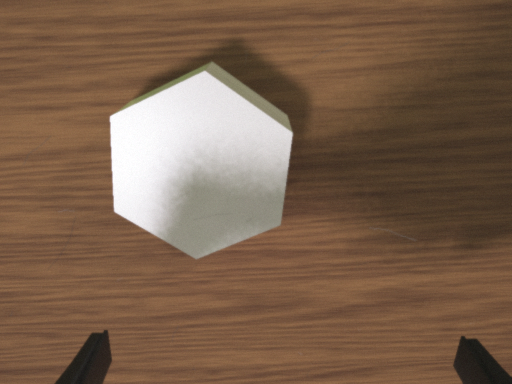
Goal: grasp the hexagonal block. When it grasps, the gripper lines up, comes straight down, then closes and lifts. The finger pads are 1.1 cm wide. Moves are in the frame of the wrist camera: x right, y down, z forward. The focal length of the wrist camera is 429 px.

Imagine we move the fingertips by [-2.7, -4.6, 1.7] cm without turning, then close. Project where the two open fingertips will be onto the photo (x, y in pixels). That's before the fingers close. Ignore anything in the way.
[43, 179] and [345, 185]

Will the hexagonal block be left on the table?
No.
